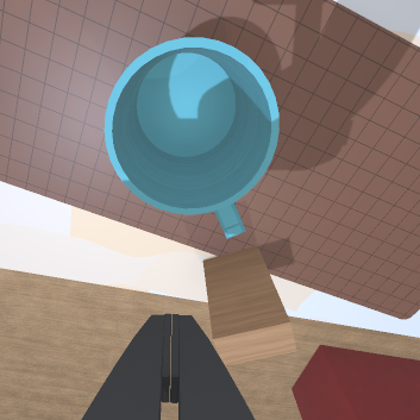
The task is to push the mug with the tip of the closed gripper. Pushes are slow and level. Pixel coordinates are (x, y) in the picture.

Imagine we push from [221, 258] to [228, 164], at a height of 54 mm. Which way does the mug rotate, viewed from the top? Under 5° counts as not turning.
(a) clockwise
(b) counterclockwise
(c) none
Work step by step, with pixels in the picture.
In the picture, it goes mostly up.
The center of mass is at [191, 126]. Projected to the push's height, it's at [192, 131].
The push's line passes right of the center of mass.
Pushing up, right of the center of mass, turns it counterclockwise.
Answer: b
